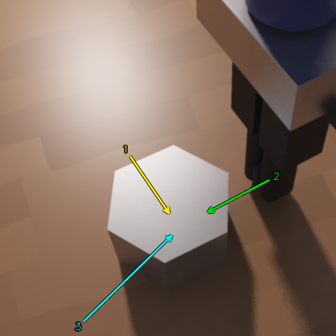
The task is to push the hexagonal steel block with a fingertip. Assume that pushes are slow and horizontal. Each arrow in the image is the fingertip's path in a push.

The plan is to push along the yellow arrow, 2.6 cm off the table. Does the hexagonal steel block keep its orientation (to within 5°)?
Yes.
